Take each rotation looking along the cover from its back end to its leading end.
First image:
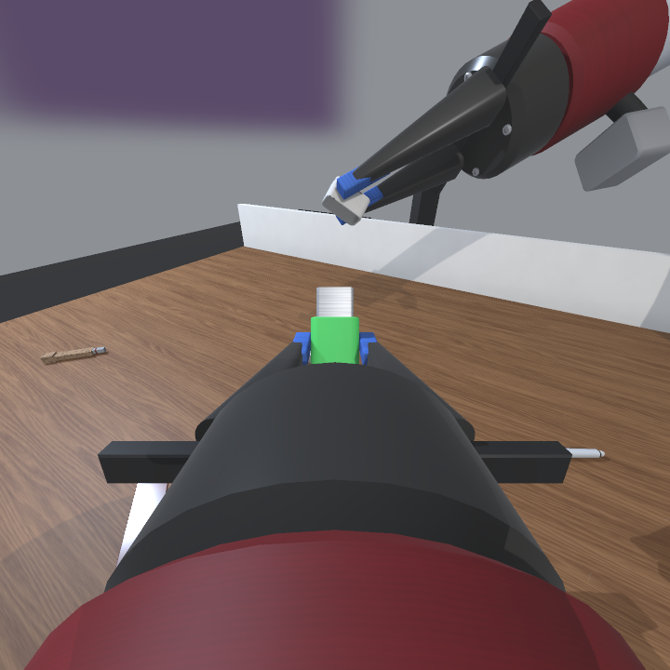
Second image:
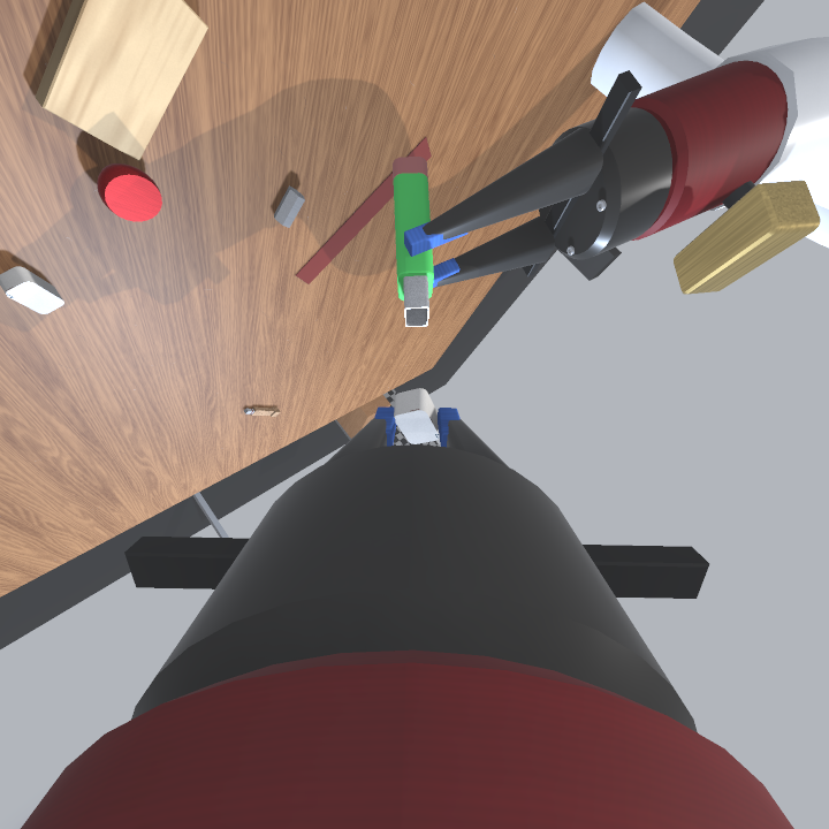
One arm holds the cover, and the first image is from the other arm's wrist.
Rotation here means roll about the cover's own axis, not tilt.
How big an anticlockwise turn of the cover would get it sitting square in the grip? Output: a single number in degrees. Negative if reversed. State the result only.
-21

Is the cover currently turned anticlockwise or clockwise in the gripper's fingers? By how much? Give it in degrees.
21° anticlockwise
